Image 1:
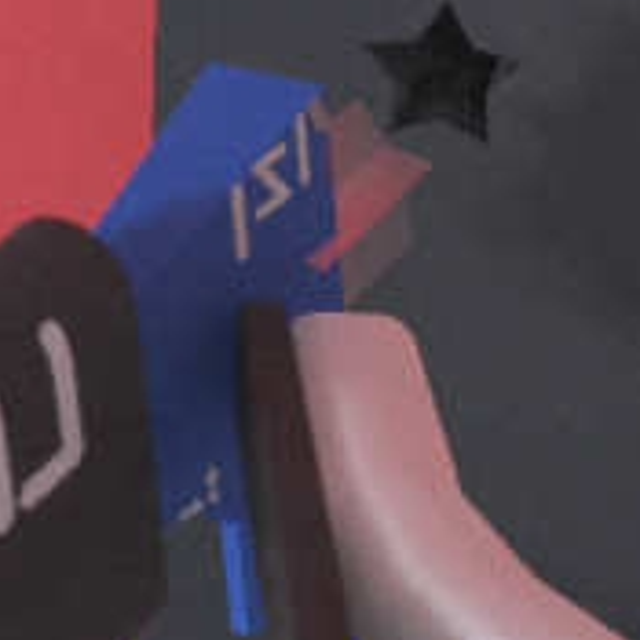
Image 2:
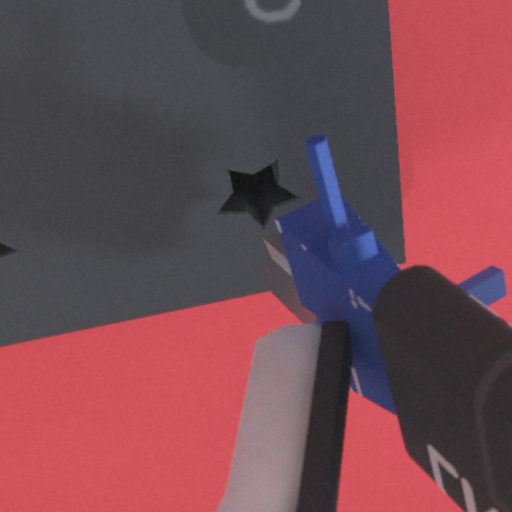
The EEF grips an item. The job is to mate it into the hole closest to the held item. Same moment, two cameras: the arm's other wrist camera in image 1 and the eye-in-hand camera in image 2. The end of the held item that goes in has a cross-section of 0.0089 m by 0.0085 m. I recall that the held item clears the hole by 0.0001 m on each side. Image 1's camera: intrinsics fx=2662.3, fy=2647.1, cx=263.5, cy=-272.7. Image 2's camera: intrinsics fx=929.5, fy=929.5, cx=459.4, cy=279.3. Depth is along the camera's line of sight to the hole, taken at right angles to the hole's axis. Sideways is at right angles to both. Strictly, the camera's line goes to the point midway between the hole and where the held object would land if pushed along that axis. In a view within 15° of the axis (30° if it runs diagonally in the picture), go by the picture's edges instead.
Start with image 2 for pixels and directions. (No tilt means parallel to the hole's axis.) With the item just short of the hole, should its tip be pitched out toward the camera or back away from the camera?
Out toward the camera
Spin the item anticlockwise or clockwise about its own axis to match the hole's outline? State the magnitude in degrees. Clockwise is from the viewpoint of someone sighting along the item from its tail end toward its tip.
clockwise, 5°
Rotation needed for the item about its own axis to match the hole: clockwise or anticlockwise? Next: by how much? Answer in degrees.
clockwise, 5°
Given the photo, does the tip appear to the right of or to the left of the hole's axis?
right
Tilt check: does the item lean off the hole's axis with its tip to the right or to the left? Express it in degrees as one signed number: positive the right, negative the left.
-19
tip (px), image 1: (366, 169)
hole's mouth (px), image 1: (442, 79)
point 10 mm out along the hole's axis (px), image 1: (412, 152)
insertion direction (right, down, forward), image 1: [0.23, -0.29, 0.93]
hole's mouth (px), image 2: (256, 194)
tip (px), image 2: (291, 252)
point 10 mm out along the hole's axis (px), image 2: (269, 242)
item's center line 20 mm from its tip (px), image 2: (387, 337)
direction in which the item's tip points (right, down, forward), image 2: [-0.59, -0.43, 0.69]
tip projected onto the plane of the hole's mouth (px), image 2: (273, 191)
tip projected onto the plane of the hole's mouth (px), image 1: (408, 75)
